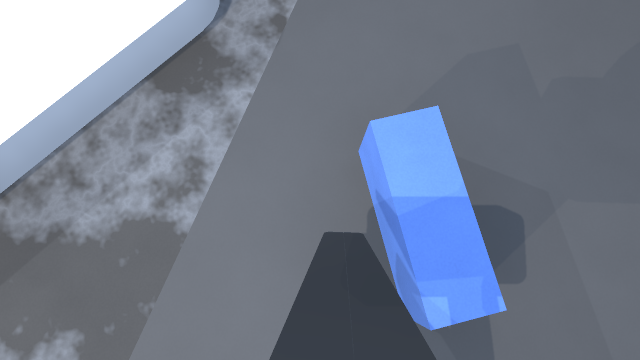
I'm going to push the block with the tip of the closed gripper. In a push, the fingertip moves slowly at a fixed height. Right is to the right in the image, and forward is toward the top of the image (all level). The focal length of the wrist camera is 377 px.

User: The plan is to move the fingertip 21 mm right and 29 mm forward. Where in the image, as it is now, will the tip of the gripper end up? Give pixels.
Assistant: (396, 159)

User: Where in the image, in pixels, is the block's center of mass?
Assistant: (420, 217)

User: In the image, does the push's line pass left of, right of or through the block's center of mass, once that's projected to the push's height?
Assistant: Left of it

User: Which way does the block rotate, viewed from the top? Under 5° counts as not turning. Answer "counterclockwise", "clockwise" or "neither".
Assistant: clockwise
